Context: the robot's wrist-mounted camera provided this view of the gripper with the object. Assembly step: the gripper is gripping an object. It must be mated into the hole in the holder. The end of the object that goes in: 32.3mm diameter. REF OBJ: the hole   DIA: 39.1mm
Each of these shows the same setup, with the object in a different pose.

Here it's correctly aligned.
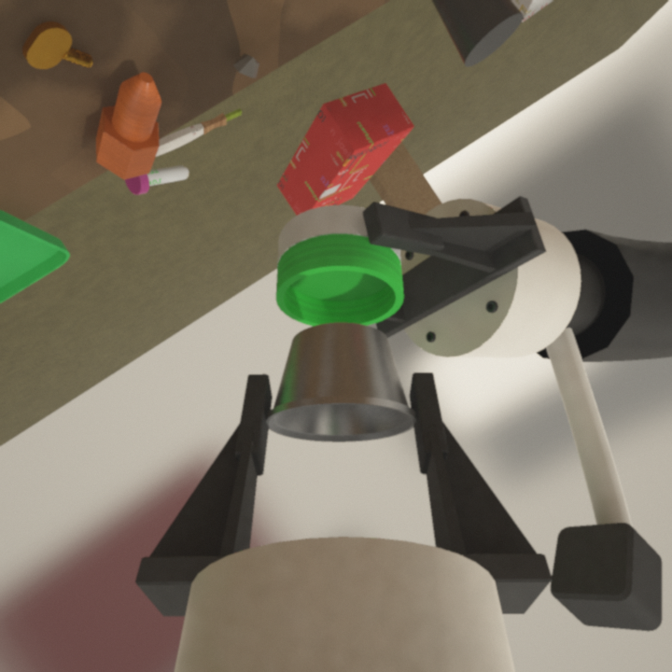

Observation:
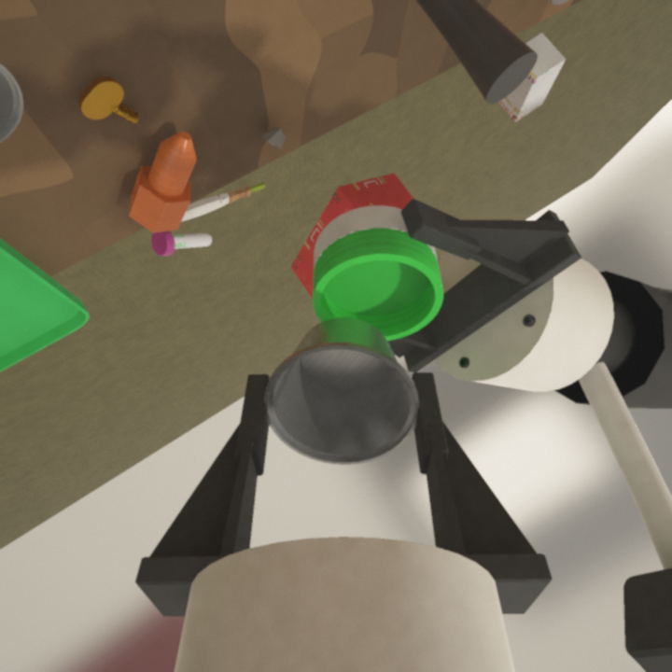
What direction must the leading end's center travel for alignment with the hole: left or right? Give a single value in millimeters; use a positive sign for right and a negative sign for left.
12

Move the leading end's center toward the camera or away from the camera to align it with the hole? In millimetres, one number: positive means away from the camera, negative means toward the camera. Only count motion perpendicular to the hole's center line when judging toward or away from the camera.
-13

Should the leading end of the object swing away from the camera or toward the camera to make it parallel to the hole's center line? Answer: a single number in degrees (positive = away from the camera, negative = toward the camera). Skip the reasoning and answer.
-20
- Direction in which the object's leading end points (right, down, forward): [0.06, -0.54, 0.84]

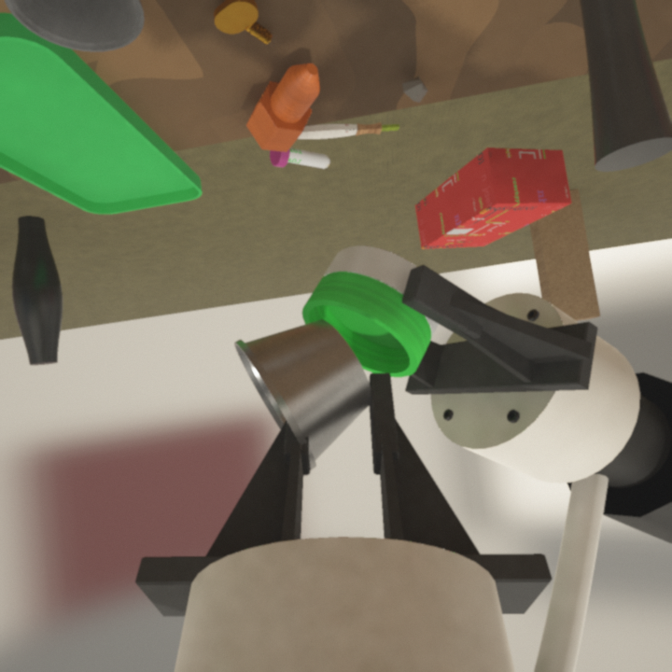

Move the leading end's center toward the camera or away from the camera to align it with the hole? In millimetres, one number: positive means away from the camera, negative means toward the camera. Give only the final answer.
4
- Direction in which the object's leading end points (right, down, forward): [0.83, -0.49, 0.25]

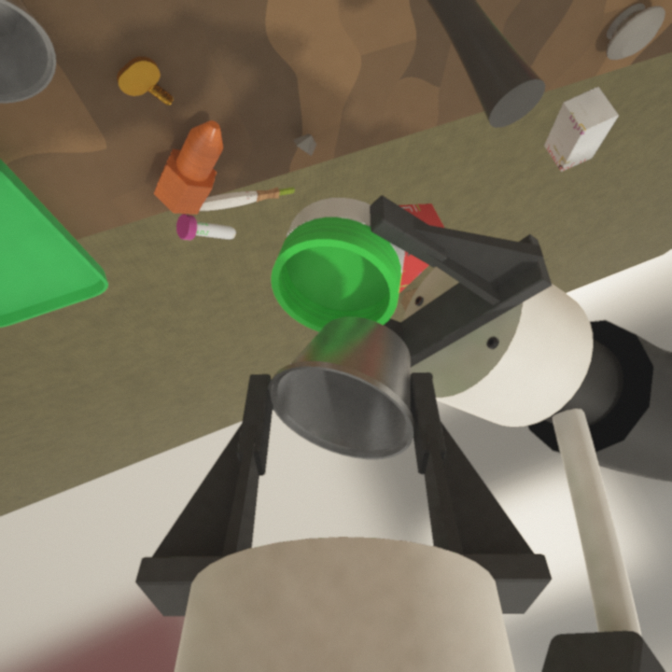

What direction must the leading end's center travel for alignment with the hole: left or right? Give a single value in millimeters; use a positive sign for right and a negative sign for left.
-15

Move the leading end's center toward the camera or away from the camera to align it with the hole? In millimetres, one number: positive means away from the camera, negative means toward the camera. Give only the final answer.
-10

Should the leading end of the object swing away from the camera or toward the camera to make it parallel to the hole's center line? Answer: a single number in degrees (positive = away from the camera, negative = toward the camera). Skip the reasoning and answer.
1
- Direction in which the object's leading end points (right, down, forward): [0.32, -0.71, 0.63]
